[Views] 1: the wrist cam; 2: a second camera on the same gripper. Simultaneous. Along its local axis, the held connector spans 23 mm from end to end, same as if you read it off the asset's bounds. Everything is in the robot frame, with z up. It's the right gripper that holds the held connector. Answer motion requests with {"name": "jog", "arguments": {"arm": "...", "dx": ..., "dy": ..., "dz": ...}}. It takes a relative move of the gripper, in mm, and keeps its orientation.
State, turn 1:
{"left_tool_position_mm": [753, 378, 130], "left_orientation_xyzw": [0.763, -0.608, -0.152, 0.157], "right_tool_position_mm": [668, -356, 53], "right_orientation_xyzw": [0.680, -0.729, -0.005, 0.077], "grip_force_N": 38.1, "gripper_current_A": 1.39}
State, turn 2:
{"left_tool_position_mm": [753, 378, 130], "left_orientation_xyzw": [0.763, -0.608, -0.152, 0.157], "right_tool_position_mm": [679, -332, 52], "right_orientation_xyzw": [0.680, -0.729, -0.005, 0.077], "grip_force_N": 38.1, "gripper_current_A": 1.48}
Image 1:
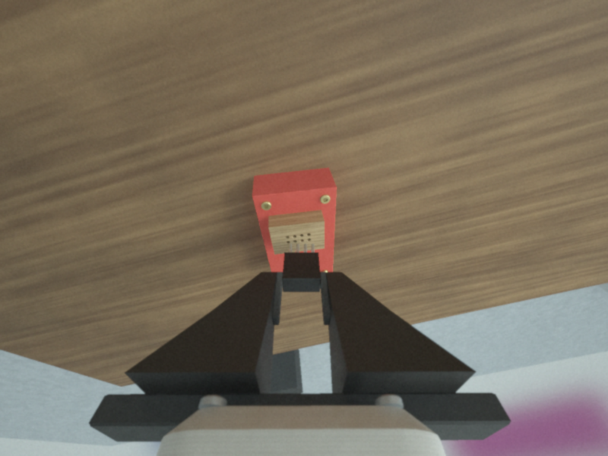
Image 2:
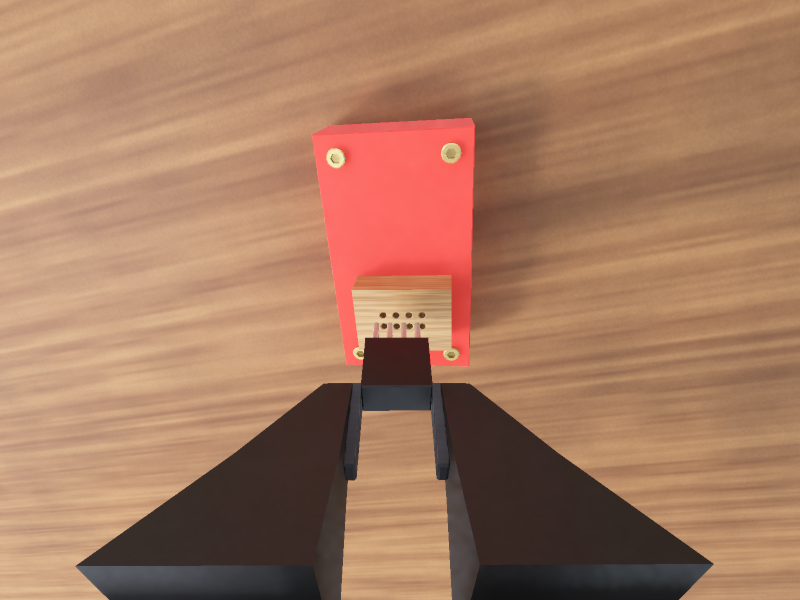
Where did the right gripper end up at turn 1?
[668, -356, 53]
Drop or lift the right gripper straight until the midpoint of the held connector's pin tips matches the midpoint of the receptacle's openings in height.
{"name": "jog", "arguments": {"arm": "right", "dx": 0, "dy": 0, "dz": -5}}
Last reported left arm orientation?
[0.763, -0.608, -0.152, 0.157]
